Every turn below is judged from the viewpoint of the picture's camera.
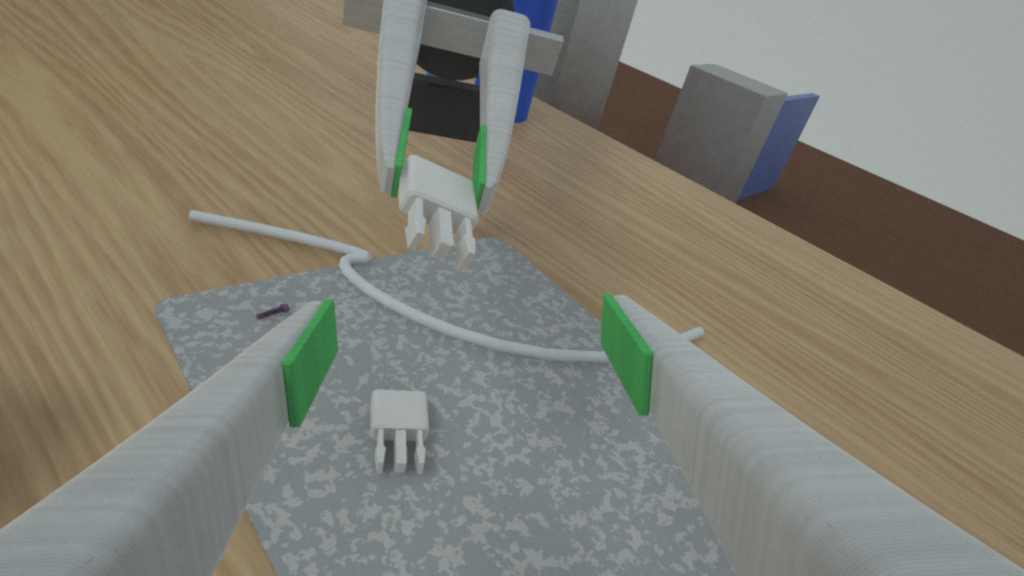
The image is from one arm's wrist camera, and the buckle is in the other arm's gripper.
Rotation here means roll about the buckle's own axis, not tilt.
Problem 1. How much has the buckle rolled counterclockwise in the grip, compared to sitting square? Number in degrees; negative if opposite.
-17
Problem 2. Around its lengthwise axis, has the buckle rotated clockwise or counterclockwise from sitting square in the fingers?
Clockwise
